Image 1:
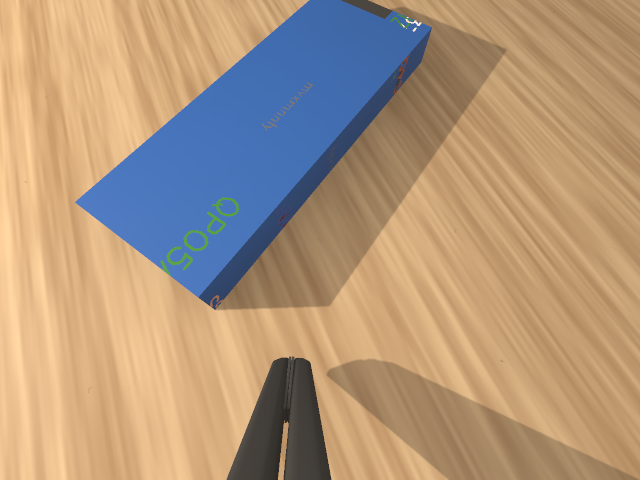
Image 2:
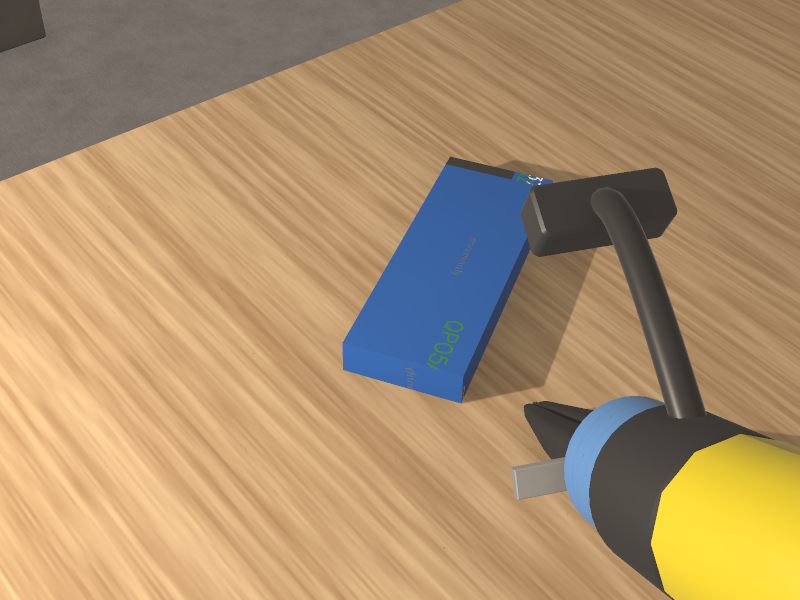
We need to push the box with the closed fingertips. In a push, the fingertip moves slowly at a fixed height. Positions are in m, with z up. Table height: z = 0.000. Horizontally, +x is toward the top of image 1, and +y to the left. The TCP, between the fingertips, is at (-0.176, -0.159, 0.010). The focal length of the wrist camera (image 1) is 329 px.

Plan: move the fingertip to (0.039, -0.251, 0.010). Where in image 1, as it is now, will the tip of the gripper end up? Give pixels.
(446, 5)

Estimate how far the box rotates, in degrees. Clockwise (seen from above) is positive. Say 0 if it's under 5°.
0

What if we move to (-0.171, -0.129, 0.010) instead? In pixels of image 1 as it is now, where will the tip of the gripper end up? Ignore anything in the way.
(213, 349)

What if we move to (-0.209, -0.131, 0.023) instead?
(190, 477)

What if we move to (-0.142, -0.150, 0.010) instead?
(272, 276)

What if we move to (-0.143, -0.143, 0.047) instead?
(234, 242)

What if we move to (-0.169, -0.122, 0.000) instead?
(204, 346)
